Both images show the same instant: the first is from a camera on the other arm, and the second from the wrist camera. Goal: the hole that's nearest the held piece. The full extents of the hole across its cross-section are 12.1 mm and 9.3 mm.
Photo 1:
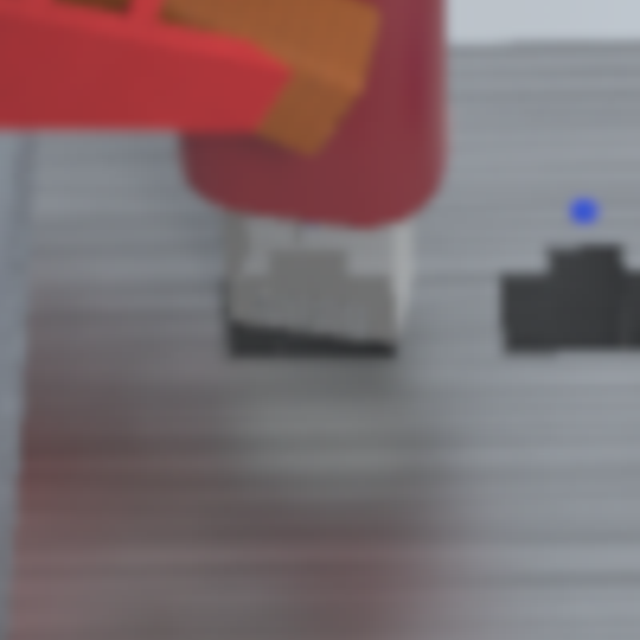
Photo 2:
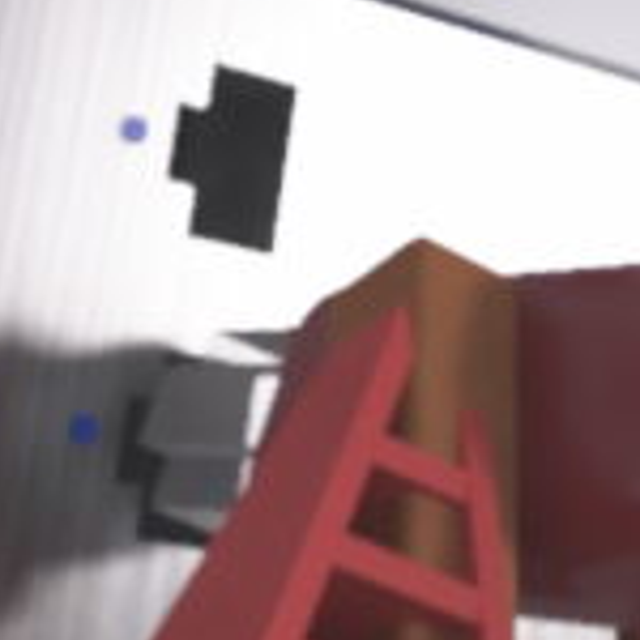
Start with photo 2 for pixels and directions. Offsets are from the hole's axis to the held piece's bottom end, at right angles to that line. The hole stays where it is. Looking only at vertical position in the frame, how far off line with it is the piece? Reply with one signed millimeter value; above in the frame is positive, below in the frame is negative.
+1.0 mm
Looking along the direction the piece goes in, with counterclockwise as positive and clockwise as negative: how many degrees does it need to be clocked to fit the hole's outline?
11°
